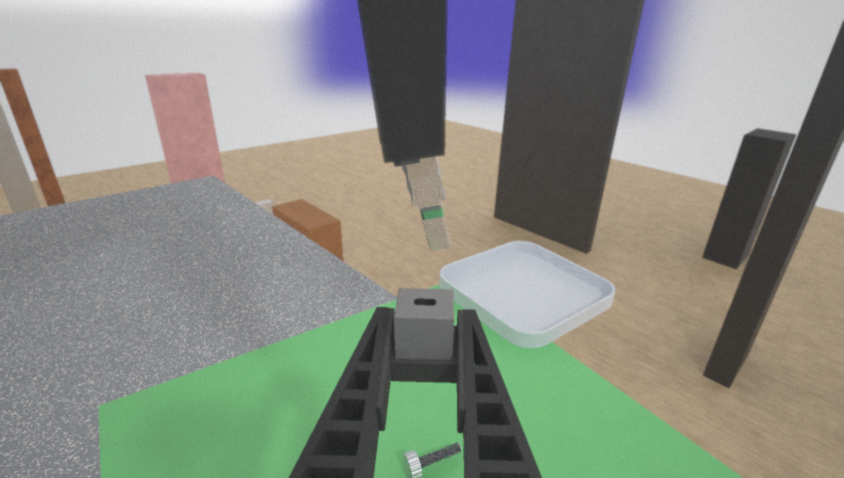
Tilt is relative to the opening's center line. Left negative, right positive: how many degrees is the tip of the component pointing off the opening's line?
12°
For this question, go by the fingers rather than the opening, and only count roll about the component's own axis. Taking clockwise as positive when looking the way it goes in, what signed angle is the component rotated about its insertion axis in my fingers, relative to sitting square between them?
11°
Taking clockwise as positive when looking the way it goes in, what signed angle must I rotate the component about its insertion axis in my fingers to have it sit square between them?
-11°
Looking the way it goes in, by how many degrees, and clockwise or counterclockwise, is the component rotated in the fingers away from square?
It's rotated 11° clockwise away from square.
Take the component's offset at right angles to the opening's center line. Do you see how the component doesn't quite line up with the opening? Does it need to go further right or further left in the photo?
It needs to go further left.
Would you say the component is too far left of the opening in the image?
No
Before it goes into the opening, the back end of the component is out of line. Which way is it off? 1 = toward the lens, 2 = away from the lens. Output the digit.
1
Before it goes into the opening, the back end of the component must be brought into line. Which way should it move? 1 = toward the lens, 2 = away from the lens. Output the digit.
2
